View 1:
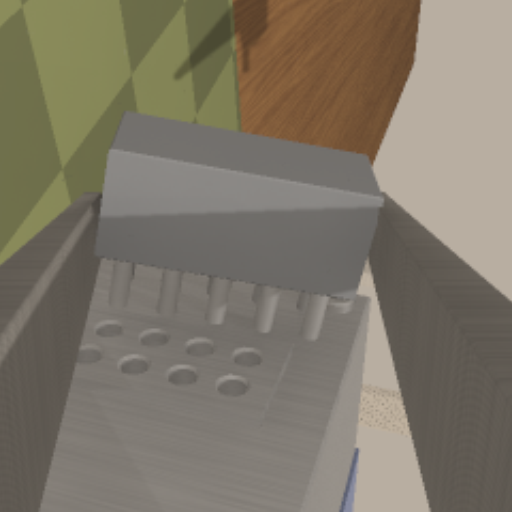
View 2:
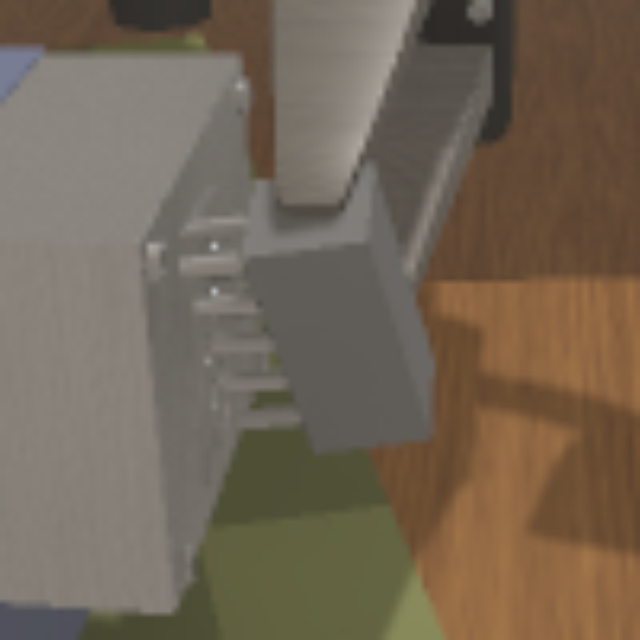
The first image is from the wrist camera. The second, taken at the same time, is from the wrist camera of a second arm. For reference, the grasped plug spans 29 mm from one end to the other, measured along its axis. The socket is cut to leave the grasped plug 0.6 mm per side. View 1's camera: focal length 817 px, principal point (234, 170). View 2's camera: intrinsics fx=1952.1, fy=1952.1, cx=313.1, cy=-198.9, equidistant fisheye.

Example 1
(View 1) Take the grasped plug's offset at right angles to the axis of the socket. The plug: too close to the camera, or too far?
Too far
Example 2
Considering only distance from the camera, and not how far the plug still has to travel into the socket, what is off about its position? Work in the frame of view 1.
It is too far from the camera
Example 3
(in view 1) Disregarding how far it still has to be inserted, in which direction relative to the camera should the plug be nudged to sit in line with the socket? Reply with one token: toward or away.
toward
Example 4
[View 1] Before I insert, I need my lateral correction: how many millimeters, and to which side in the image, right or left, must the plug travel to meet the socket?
11.4 mm, left
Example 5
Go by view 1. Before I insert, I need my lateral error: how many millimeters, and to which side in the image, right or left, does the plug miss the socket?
11.4 mm, right
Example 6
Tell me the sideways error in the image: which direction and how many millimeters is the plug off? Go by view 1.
Right, 11.4 mm
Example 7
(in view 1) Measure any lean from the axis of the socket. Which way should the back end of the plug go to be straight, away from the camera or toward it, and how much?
Away from the camera, 3 degrees.
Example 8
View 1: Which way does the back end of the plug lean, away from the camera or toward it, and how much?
Toward the camera, 3 degrees.
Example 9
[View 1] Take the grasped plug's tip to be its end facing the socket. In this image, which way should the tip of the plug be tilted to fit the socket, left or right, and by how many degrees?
Right, 9 degrees
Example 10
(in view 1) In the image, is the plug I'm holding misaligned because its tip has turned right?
No
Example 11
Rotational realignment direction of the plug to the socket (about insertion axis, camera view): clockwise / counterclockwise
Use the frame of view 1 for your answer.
clockwise
